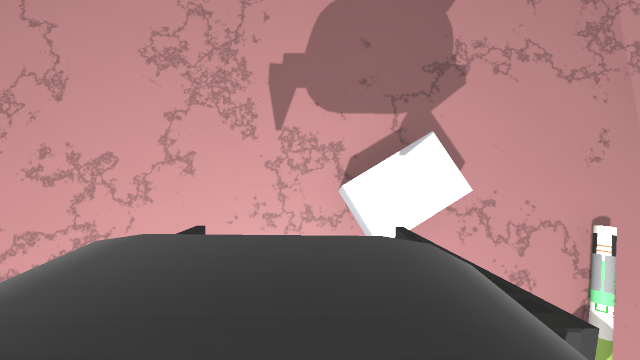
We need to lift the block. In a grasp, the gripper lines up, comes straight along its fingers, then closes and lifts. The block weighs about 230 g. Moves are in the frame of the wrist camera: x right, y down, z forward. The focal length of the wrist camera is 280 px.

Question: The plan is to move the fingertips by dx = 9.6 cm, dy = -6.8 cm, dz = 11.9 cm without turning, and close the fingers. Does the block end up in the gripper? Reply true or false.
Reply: false

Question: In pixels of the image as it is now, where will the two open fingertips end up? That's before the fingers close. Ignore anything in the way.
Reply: (358, 135) and (463, 136)

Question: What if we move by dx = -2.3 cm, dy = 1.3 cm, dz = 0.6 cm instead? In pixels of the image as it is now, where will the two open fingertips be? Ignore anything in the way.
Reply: (168, 252) and (350, 253)

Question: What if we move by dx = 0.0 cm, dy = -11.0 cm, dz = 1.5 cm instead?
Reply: (216, 34) and (388, 36)

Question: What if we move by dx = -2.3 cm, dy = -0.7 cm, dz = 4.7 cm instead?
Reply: (199, 208) and (343, 209)

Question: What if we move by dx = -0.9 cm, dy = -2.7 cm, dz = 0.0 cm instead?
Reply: (189, 178) and (379, 179)

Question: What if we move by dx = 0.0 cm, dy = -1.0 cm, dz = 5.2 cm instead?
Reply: (235, 203) and (375, 205)

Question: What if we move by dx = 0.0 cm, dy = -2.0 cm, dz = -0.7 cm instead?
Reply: (199, 193) and (399, 195)

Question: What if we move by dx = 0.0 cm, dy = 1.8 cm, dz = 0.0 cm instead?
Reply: (205, 264) and (395, 266)

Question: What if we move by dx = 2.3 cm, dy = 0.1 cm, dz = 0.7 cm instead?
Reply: (253, 229) and (434, 231)
